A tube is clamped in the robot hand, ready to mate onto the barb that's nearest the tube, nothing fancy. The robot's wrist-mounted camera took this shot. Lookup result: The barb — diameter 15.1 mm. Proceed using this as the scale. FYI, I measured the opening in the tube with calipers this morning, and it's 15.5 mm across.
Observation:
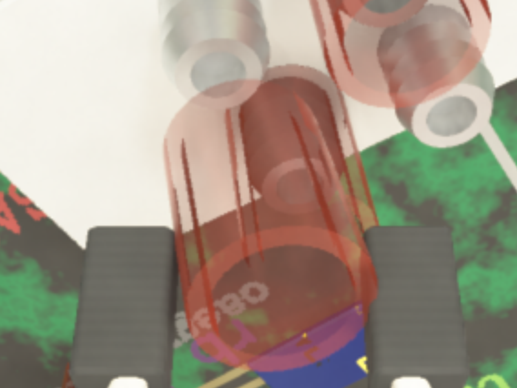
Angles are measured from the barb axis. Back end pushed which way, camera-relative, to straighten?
Away from the camera.
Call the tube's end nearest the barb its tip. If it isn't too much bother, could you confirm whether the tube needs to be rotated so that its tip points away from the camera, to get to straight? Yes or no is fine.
No
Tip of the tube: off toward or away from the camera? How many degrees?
Away, 7°
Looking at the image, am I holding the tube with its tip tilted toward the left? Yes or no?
Yes
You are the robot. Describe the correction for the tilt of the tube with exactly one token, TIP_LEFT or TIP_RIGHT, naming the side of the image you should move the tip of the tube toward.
TIP_RIGHT
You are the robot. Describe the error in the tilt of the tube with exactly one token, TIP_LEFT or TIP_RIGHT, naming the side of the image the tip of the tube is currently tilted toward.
TIP_LEFT
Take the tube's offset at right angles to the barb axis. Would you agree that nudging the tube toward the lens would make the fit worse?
No
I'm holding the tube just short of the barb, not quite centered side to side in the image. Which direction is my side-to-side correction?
Leftward.
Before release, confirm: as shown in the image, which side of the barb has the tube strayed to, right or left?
Right
